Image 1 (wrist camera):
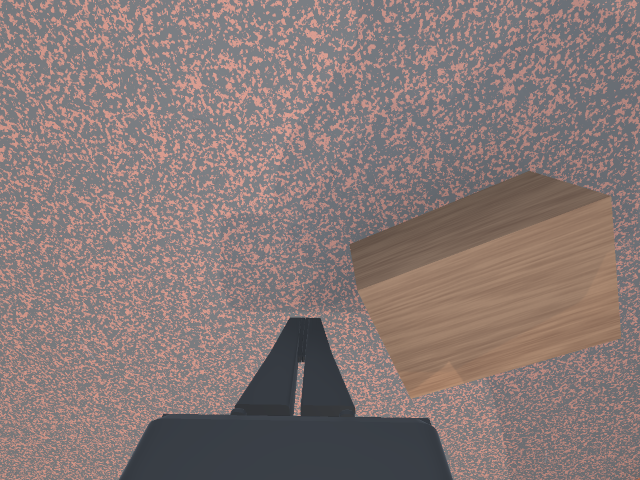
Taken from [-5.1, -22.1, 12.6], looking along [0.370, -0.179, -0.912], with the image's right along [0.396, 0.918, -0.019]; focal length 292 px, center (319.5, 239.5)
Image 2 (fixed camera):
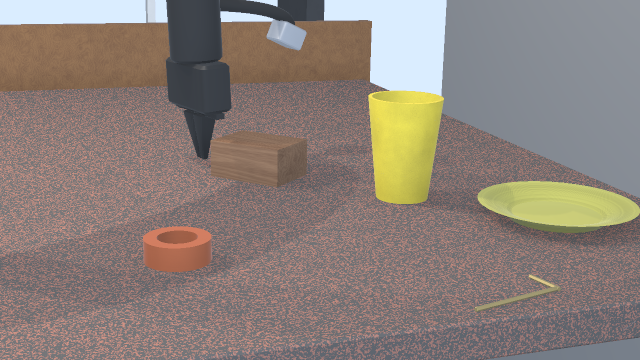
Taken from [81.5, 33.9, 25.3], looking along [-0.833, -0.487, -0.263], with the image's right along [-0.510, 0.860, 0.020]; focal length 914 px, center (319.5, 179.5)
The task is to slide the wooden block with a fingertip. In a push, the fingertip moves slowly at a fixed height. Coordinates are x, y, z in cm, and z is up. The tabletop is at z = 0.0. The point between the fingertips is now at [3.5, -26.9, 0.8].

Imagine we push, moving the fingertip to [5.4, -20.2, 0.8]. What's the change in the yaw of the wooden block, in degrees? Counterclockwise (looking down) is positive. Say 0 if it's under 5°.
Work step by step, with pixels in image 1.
The push goes from [305, 320] to [446, 306].
In image 1, it goes mostly right.
The center of mass is at [469, 285]. Projected to the push's height, it's at [458, 271].
The push's line passes below the center of mass.
Pushing right, below the center of mass, turns it counterclockwise.
Answer: 29

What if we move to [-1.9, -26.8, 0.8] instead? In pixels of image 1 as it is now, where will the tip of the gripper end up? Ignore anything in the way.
[256, 228]

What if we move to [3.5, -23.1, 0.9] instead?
[376, 297]

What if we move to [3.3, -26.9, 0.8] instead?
[303, 317]
